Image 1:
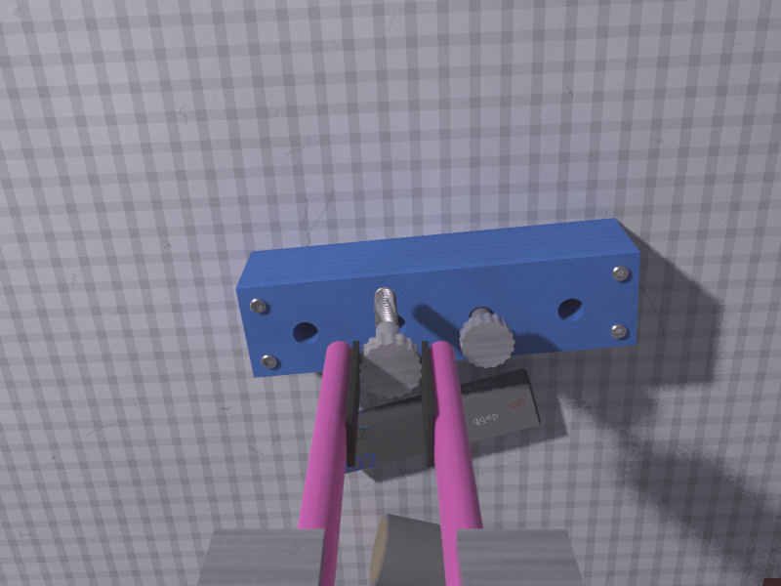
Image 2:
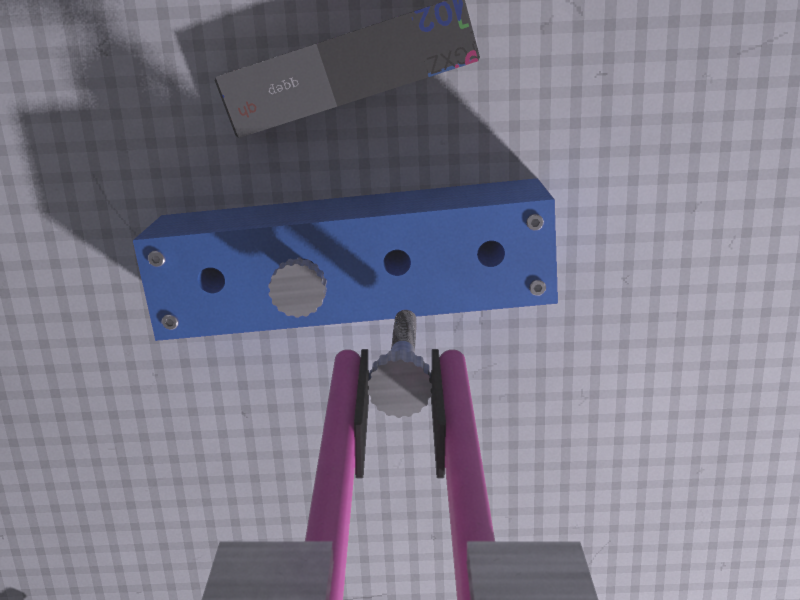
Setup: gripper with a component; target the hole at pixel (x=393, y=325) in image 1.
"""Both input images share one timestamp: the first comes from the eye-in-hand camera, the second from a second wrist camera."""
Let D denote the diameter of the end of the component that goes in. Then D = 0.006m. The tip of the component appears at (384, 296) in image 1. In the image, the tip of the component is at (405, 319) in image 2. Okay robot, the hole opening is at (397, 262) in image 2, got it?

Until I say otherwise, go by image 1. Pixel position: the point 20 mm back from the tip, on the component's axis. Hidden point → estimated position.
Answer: (387, 330)
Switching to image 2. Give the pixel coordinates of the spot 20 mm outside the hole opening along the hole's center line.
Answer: (396, 287)
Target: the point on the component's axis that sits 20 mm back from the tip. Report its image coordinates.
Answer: (402, 351)
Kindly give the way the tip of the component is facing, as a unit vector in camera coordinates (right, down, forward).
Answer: [0.04, -0.37, 0.93]
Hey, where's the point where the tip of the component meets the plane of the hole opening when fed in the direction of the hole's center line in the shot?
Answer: (405, 308)
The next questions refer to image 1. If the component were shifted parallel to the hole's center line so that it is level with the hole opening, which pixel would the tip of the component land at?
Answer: (385, 284)
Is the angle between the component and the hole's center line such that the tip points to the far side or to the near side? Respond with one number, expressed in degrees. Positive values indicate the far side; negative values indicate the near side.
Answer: 1
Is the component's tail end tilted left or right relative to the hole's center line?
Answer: right
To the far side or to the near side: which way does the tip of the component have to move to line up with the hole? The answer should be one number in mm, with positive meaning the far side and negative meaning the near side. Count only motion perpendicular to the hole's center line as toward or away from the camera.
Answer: 13.2
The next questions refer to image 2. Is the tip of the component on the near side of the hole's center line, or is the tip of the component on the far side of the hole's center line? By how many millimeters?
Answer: 13.2 mm to the far side
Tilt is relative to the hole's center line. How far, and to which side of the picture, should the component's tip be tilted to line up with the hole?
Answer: 2° to the left
